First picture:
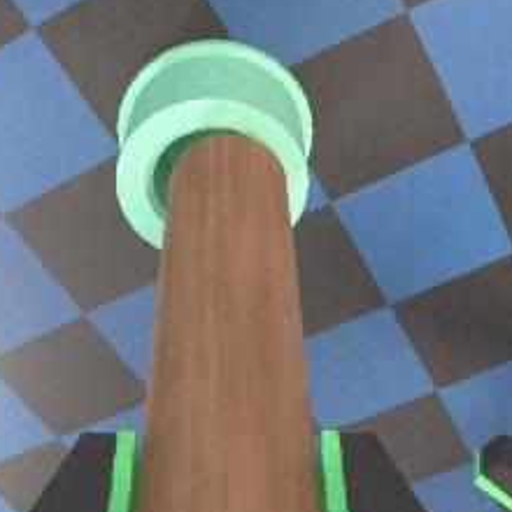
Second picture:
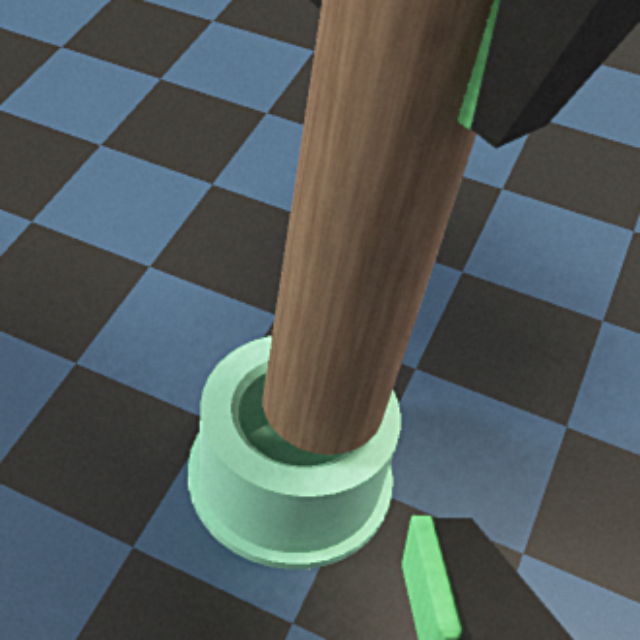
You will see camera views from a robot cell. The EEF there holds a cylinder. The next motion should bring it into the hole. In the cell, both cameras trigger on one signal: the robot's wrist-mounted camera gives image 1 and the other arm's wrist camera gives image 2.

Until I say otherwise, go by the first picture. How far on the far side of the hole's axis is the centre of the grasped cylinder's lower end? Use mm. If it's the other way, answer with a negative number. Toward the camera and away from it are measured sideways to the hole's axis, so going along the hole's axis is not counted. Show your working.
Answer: The first picture: tip at [228, 182], hole at [211, 185]
The second picture: tip at [322, 408], hole at [300, 410]
Let g be the gap along the axis, d the offset away from the first picture's camera, and s the offset to the right in the first picture
s ≈ 2.8 mm
In the first picture it looks -0.7 mm out along the axis: 0.52 g + 0.86 d - 0.01 s = -0.7
In the second picture it looks 0.9 mm out along the axis: 0.59 g - 0.54 d - 0.6 s = 0.9
Solving: g = 2.4 mm, d = -2.2 mm
So: -2.2
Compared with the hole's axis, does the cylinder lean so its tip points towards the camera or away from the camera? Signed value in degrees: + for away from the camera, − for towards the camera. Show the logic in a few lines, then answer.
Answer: Tip at [228, 182]
50 mm back along its center line: [228, 380]
If it were straight, that would be at [222, 385]
The difference has a component of 5.2 px towards the camera
At about 5.69 px/mm, that's 5.2 / 5.69 = 0.9 mm
Its back end leans asin(0.9 / 50) = 1° that way, so its tip points away from the camera
So: 1
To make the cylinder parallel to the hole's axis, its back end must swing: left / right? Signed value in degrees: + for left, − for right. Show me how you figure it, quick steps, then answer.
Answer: Tip at [228, 182]
50 mm back along its center line: [228, 380]
If it were straight, that would be at [222, 385]
The difference has a component of 5.8 px right
At about 7.89 px/mm, that's 5.8 / 7.89 = 0.7 mm
Its back end leans asin(0.7 / 50) = 1° that way, so its tip points left
So: 1
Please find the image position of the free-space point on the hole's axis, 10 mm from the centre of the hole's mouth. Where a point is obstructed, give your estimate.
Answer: [209, 216]
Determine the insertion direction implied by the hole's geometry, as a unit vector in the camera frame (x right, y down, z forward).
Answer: [0.02, -0.63, 0.77]
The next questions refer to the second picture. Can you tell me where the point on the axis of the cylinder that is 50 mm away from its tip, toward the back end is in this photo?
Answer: [377, 174]
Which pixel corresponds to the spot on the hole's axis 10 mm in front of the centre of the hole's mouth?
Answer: [306, 373]
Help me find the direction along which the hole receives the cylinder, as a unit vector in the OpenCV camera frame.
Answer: [-0.01, 0.61, 0.80]
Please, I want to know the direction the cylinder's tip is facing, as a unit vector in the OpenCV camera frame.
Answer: [-0.03, 0.60, 0.80]
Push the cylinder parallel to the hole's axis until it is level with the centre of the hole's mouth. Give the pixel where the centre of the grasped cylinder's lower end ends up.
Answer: [320, 416]
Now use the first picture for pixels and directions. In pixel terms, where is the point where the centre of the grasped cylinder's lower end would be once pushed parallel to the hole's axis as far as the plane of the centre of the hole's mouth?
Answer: [228, 175]
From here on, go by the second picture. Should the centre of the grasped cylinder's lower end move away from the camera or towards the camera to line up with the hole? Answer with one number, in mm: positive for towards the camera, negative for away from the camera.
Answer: -0.5
